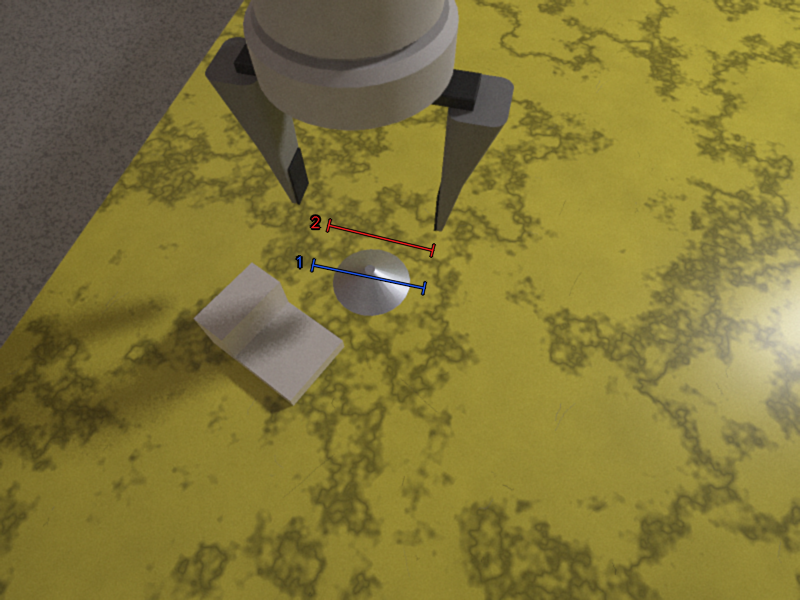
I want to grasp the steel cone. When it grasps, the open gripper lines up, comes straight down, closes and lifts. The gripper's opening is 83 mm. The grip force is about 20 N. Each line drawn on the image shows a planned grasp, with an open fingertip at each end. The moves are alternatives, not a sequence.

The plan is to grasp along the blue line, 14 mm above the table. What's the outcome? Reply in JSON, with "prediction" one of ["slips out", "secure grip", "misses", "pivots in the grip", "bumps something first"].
{"prediction": "slips out"}

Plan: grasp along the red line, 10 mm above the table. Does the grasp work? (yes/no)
no
